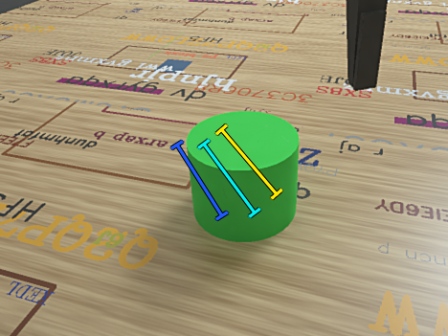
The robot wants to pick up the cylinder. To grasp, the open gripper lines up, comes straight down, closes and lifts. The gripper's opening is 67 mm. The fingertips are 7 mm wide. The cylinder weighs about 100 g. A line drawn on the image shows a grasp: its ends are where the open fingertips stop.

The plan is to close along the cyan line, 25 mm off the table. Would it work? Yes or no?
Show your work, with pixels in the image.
Open fingertips: (203, 143) and (254, 212)
Way in: clear.
The fingers overlap it by 19 mm from their tips.
Width at the pads: 55 mm
Once gripped, the pads press on it about 15° from head-on.
Weight: about 100 g
Center of mass: (243, 172), 10 mm horizontally from the middle of where it's gripped
The pads can hold that.
Answer: Yes
